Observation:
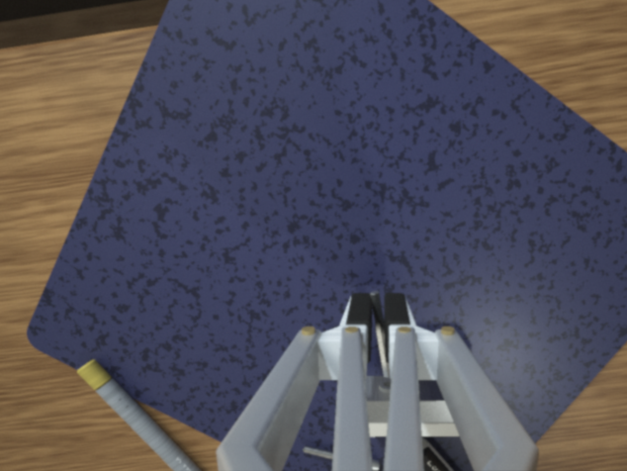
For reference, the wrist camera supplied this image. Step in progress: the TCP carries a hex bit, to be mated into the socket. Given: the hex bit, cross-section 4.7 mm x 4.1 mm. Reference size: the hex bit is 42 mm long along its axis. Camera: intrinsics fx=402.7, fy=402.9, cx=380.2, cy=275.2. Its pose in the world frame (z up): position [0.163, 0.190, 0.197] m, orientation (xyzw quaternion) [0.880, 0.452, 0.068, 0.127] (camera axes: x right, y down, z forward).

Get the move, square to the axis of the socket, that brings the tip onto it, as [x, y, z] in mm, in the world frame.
[0.0, 0.0, 0.6]
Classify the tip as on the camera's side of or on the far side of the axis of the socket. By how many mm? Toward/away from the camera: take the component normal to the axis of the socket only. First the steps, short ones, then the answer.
Tip at (388, 375), socket at (388, 384)
Gap along the axis ≈ 4.3 mm
Pushed straight in, it lands at (388, 383)
Its miss has a component of 0.7 px away from the camera
Scale that way ≈ 1.13 px/mm
Offset = 0.7 / 1.13 = 0.6 mm
Final answer: far side, 0.6 mm
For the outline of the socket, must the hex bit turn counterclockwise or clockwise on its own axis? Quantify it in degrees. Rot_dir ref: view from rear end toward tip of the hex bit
Can't tell exactly from this view: probably between 10 deg clockwise and 34 deg counterclockwise. I'd look again from closer, or from another side.
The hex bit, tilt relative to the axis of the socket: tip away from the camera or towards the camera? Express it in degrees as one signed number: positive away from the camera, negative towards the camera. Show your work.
Tip at (388, 375)
30 mm back along its center line: (378, 317)
If it were straight, that would be at (388, 316)
The difference has a component of 0.0 px towards the camera
At about 0.84 px/mm, that's 0.0 / 0.84 = 0.0 mm
Its rear end leans asin(0.0 / 30) = 0° that way
Final answer: 0
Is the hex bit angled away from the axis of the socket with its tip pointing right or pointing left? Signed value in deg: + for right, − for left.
9
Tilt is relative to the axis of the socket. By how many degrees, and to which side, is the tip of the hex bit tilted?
9° to the right
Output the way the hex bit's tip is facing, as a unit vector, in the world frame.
[0.89, -0.45, 0.00]
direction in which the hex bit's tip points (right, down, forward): [0.15, 0.95, 0.28]
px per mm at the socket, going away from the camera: 1.1
